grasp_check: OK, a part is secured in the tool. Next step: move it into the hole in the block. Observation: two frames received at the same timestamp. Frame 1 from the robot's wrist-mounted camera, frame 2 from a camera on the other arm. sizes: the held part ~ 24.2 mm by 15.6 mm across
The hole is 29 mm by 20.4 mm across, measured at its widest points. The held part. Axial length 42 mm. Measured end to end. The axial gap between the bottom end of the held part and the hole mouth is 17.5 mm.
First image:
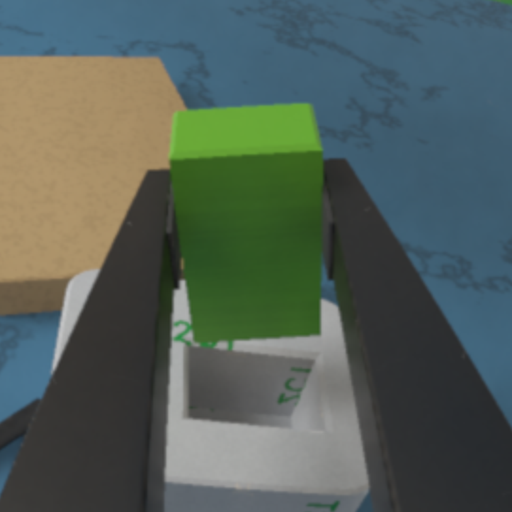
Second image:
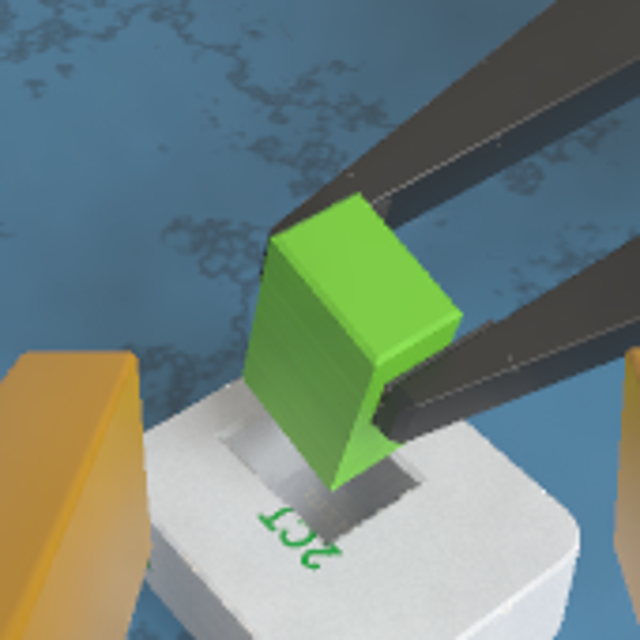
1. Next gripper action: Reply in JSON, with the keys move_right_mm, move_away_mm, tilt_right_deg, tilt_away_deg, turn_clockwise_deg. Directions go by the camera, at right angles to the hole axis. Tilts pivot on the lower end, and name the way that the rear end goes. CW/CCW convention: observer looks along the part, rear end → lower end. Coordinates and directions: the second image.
{"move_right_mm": -0.4, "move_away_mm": 5.0, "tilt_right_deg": -8, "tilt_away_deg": 13, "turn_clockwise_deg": -1}
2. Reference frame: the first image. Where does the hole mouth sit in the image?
x=256, y=384
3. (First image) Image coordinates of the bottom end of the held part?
x=255, y=315
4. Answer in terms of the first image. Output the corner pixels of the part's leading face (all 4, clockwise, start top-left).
x=199, y=295, x=309, y=288, x=315, y=336, x=198, y=343
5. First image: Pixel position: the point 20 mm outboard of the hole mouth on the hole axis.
x=280, y=318
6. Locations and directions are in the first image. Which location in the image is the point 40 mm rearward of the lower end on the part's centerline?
x=244, y=138
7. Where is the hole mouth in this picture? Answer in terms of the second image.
x=320, y=457
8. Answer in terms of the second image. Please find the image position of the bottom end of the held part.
x=322, y=413
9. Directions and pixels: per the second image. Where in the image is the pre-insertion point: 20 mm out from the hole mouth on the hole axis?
x=320, y=380
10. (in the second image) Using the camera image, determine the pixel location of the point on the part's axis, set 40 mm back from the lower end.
x=364, y=282
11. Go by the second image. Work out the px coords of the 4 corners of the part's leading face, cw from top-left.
x=248, y=382, x=315, y=343, x=397, y=444, x=330, y=487
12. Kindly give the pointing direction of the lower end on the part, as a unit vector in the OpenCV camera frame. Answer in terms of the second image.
[-0.18, 0.50, 0.85]
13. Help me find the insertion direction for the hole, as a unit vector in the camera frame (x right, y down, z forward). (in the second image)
[-0.03, 0.69, 0.72]
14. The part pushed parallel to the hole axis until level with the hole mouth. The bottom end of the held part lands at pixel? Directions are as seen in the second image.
x=322, y=479
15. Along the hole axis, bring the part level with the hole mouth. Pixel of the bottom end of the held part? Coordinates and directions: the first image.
x=237, y=372
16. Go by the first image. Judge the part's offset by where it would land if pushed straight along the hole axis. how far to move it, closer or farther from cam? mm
closer, 1.5 mm
